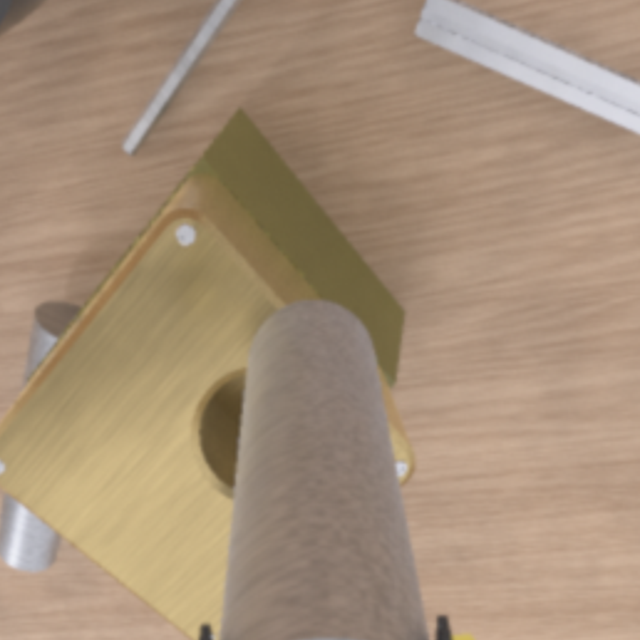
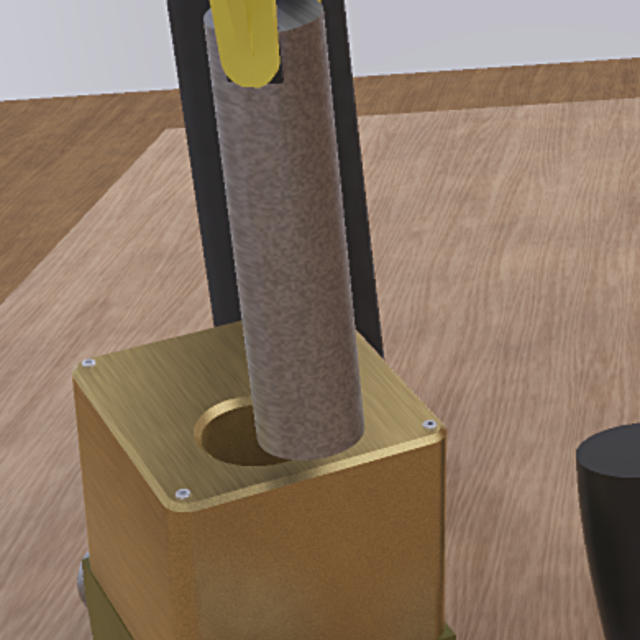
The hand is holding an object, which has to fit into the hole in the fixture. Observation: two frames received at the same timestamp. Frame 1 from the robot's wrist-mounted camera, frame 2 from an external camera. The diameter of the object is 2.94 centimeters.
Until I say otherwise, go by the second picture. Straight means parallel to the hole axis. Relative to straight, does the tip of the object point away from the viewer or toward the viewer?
toward
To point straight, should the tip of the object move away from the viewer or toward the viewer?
away
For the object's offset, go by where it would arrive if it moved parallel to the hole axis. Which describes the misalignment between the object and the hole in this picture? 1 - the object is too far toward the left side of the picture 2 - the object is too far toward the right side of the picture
2
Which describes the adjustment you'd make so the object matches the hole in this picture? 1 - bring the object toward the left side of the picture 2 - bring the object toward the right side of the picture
1
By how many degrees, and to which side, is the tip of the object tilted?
4° to the right
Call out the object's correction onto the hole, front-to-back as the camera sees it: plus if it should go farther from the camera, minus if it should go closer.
+18.6 mm
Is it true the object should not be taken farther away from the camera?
No
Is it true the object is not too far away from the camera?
Yes
